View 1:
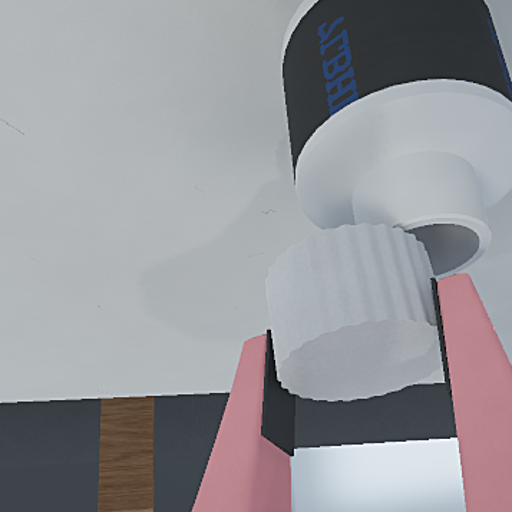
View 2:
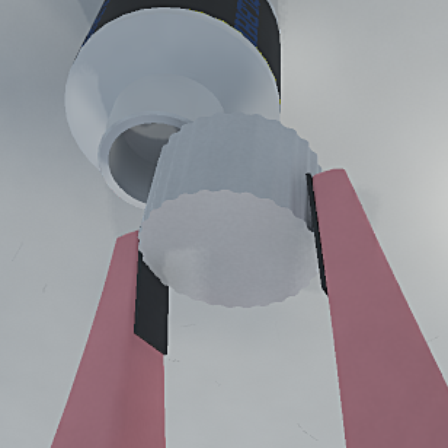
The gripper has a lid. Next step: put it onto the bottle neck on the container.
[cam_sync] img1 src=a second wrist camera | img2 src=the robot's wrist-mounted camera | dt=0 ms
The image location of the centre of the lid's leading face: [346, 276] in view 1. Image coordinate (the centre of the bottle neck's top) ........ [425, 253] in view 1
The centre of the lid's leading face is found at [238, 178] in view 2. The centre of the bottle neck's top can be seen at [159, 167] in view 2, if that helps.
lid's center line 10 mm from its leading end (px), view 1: [355, 319]
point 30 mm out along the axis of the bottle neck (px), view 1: [455, 397]
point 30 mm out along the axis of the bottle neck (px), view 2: [134, 275]
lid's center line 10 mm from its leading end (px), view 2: [233, 215]
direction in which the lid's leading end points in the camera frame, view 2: [0.15, -0.75, 0.65]
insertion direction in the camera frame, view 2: [0.11, -0.69, 0.72]
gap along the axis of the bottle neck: 2.9 mm
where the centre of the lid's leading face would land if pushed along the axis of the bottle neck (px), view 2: [239, 169]
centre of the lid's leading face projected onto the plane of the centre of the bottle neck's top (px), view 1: [344, 263]
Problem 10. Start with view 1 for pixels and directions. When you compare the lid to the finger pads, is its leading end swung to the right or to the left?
left
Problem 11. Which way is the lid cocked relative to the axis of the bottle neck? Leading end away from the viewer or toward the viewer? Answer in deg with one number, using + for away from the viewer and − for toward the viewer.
4.9
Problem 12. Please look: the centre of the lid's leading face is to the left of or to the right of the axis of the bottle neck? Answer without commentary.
left
